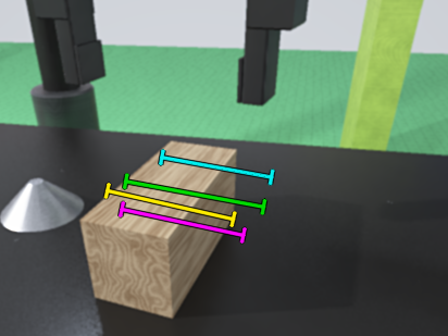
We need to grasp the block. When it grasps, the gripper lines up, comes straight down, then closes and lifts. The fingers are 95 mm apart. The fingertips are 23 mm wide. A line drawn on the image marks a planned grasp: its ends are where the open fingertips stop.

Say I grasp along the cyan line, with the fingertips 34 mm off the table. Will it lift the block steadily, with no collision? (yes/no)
no
